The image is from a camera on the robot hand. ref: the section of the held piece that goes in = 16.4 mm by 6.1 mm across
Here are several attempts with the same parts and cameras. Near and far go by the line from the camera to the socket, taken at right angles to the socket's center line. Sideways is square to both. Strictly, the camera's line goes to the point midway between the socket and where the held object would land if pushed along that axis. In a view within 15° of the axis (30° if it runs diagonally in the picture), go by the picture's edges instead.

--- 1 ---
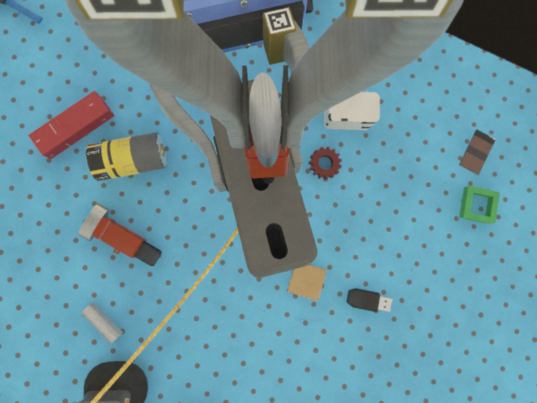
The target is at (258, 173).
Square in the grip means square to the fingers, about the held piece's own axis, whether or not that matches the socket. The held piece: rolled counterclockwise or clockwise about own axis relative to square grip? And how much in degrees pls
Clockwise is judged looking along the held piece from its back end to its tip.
counterclockwise, 3°
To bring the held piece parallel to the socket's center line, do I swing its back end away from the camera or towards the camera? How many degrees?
away, 2°
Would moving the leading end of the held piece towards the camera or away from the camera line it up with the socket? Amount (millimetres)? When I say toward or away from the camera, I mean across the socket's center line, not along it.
towards, 1.3 mm
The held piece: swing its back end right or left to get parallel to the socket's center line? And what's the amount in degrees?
right, 1°
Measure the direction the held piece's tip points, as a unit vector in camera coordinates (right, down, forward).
[0.02, 0.20, 0.98]
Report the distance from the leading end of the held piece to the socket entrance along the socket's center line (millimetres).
2.5 mm

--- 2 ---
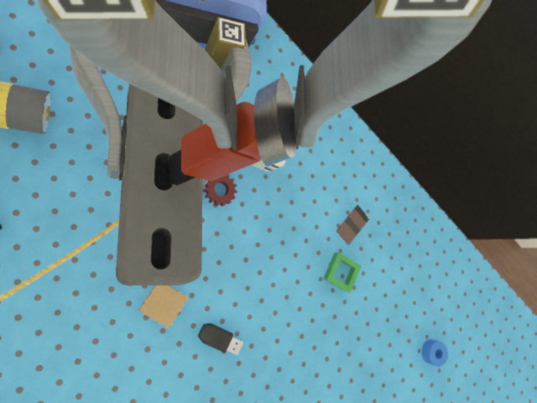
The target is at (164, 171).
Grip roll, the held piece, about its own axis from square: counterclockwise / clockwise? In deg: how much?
counterclockwise, 4°
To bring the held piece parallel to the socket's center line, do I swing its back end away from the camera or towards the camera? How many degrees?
towards, 12°
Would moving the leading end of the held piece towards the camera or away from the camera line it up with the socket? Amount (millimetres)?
towards, 1.7 mm
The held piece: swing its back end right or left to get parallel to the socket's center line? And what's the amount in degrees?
left, 22°
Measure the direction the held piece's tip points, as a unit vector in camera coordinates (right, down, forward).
[-0.73, 0.23, 0.64]
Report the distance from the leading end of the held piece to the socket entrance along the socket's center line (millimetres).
2.7 mm

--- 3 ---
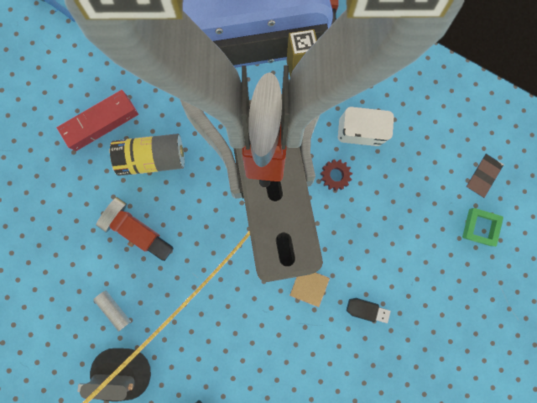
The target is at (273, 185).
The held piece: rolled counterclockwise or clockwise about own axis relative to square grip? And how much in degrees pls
clockwise, 6°
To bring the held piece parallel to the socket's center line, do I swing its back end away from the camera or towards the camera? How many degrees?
0°
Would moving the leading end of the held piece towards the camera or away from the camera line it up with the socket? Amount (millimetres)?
towards, 1.1 mm
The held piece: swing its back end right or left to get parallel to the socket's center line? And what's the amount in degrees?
0°
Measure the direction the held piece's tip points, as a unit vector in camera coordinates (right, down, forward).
[0.00, 0.24, 0.97]
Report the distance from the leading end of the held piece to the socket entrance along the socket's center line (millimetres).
18.5 mm

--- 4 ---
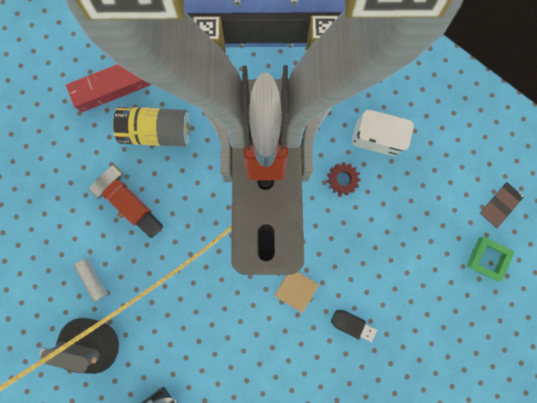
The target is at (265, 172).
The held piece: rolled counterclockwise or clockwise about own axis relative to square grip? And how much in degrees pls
0°
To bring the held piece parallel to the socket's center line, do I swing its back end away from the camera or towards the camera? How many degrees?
0°
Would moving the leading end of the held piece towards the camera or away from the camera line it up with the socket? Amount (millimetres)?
away, 0.6 mm
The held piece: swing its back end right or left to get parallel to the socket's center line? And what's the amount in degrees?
0°
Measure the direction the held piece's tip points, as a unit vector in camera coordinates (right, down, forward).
[0.00, 0.24, 0.97]
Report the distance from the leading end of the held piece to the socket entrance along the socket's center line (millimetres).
0.5 mm

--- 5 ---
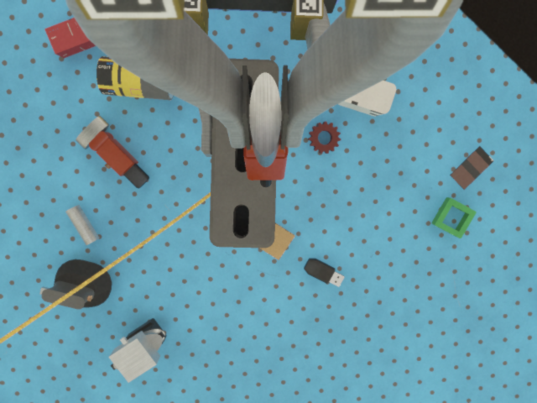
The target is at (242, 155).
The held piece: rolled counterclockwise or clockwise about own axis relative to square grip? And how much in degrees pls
0°
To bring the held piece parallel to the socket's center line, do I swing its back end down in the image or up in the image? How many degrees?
down, 12°
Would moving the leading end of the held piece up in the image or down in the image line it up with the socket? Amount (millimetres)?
up, 11.9 mm
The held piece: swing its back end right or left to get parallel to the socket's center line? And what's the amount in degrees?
right, 2°
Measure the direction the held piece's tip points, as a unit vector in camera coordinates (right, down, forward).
[0.00, 0.24, 0.97]
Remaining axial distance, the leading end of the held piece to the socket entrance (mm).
Unclear from nearly end-on: probably 8 to 32 mm. A side view would help.

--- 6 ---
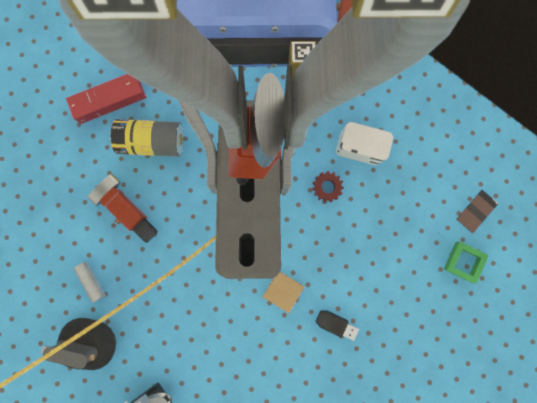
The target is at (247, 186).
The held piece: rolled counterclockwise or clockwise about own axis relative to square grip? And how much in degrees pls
0°
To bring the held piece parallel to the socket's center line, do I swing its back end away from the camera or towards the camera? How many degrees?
away, 3°
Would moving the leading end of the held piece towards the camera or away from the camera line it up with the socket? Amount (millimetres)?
towards, 1.7 mm
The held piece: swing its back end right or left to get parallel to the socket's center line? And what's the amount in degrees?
left, 12°
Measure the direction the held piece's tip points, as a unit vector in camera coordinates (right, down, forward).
[-0.21, 0.22, 0.95]
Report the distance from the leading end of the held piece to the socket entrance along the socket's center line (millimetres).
25.1 mm

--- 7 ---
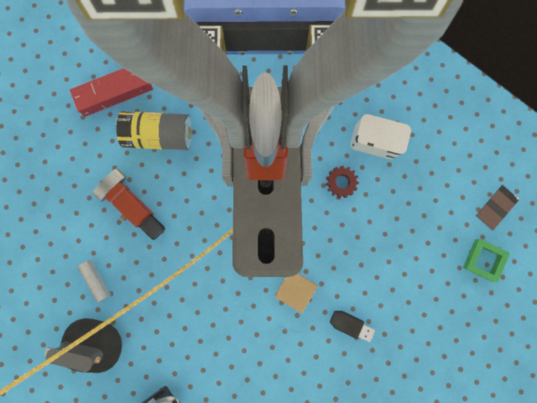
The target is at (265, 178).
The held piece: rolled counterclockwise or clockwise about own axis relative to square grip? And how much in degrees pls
0°
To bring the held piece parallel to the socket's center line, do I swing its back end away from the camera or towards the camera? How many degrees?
0°
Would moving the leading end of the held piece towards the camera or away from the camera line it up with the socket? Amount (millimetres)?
0.0 mm
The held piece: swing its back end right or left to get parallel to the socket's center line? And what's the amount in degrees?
0°
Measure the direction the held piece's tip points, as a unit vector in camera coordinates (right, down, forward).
[0.00, 0.24, 0.97]
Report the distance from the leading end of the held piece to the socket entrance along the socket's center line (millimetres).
7.8 mm

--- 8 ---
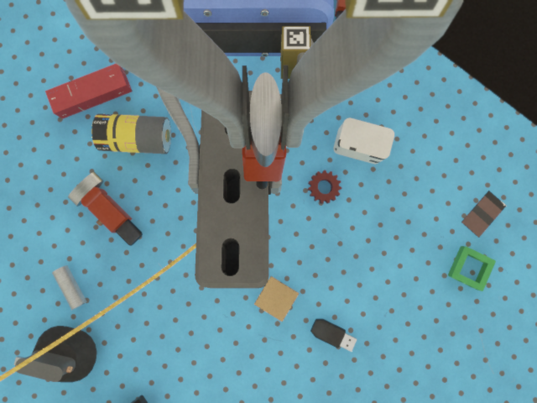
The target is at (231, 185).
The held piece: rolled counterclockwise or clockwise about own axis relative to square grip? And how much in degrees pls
0°
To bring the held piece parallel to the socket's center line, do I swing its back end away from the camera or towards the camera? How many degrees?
towards, 1°
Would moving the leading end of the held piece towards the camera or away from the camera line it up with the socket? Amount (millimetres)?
towards, 2.8 mm
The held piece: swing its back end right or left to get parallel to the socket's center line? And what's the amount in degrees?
left, 2°
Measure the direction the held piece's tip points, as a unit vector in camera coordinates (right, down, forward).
[-0.03, 0.26, 0.97]
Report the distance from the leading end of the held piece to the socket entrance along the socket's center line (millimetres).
0.3 mm
